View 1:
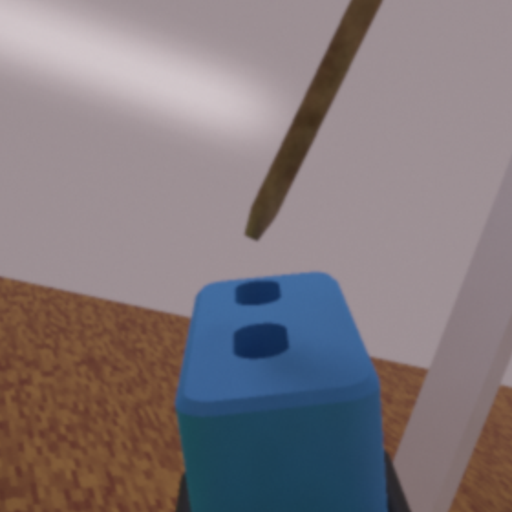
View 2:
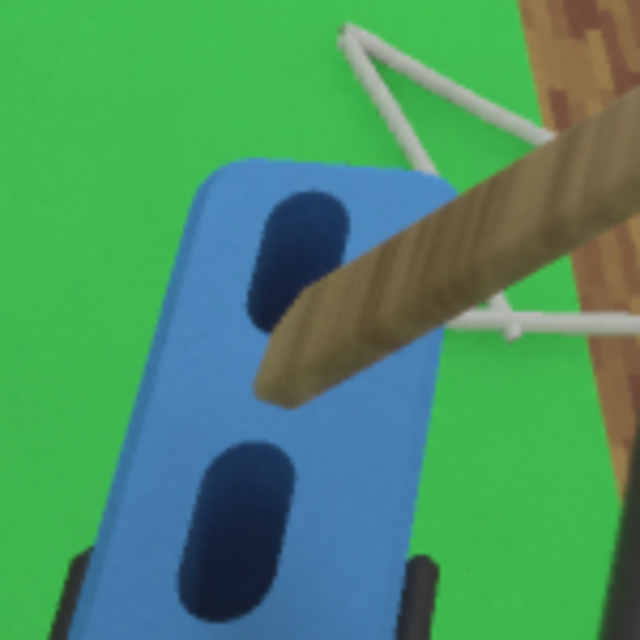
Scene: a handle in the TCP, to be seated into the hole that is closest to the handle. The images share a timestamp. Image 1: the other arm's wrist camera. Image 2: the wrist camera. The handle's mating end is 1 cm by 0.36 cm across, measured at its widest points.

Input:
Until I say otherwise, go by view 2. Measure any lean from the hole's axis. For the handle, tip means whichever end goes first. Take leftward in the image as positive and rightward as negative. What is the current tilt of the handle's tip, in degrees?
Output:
31°
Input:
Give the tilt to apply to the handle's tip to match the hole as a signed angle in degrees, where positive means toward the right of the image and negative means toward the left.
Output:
+31°
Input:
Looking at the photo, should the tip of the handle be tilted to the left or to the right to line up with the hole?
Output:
To the right.
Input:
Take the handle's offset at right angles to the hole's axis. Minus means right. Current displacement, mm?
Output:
-1.2 mm
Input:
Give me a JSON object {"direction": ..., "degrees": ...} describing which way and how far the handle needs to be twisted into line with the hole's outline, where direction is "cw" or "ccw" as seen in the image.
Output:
{"direction": "ccw", "degrees": 7}
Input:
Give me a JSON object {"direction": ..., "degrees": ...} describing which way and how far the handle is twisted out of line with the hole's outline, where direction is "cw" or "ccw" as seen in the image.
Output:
{"direction": "cw", "degrees": 7}
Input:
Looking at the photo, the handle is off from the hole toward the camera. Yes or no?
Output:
No
